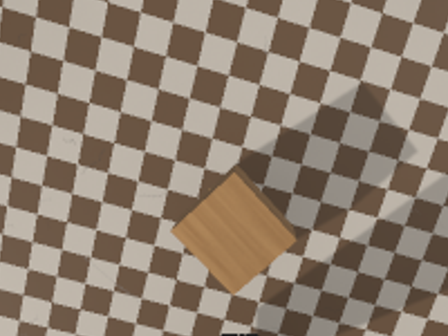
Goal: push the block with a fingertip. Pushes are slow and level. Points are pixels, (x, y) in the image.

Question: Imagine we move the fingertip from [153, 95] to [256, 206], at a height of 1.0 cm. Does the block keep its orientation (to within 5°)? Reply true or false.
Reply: false
